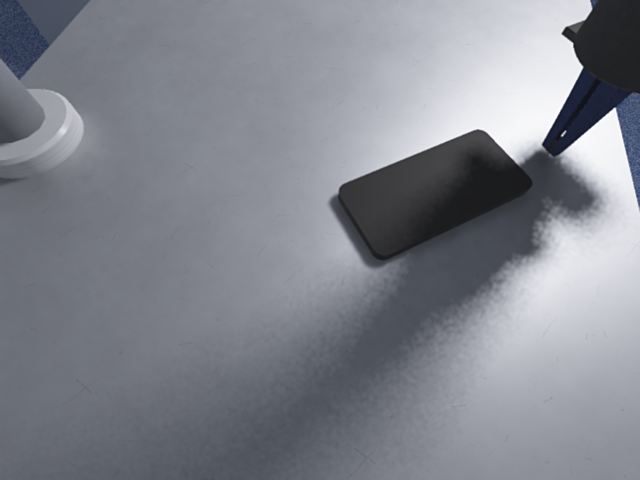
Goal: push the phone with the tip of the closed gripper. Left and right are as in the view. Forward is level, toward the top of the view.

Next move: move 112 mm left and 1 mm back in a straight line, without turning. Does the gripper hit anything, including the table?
Yes.
